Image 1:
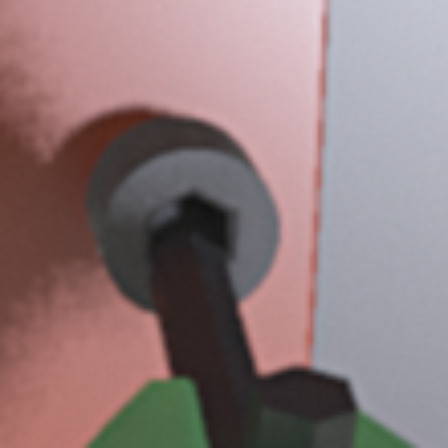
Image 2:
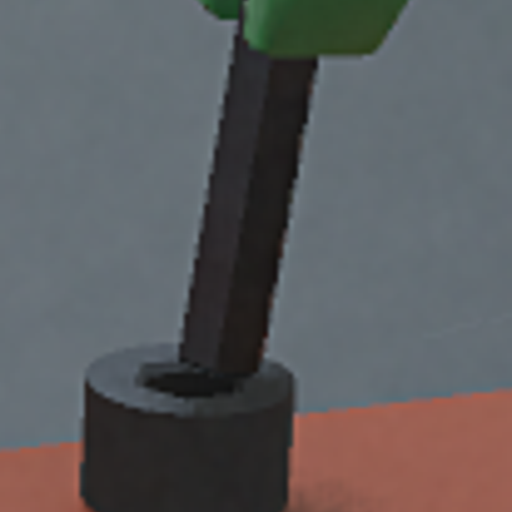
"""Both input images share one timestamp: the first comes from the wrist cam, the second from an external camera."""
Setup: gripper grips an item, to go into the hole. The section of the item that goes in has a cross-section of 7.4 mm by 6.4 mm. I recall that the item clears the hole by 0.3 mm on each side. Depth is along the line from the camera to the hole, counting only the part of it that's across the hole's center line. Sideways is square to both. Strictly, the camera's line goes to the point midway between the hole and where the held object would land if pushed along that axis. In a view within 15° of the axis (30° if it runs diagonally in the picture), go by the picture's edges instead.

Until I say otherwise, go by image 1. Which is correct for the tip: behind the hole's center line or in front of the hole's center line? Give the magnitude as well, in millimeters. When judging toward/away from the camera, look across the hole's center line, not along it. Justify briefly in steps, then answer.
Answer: Image 1: tip at [185, 264], hole at [191, 237]
Image 2: tip at [219, 362], hole at [190, 378]
Let g be the gap along the axis, d the offset away from image 1's camera, and s the offset to the right in image 1
s ≈ -1.5 mm
In image 1 it looks 2.0 mm out along the axis: 0.41 g + 0.91 d + 0.01 s = 2.0
In image 2 it looks 1.4 mm out along the axis: 0.94 g + 0.26 d + 0.21 s = 1.4
Solving: g = 1.4 mm, d = 1.6 mm
Answer: 1.6 mm behind
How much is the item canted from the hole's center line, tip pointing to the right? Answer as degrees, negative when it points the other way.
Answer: +5
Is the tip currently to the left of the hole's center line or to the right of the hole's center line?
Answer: Left
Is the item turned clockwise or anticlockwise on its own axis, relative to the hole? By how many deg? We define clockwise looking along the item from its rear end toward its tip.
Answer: 3 degrees clockwise
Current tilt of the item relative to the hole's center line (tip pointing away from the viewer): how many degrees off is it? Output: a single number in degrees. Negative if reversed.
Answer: -4
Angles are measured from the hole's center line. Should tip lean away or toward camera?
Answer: away
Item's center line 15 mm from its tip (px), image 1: [207, 349]
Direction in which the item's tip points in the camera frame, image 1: [0.00, -0.53, 0.85]
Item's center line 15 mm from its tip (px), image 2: [252, 181]
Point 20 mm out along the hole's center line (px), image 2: [206, 134]
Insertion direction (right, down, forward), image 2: [0.00, 0.90, 0.43]
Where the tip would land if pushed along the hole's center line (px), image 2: [218, 379]
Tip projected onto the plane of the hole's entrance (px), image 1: [182, 259]
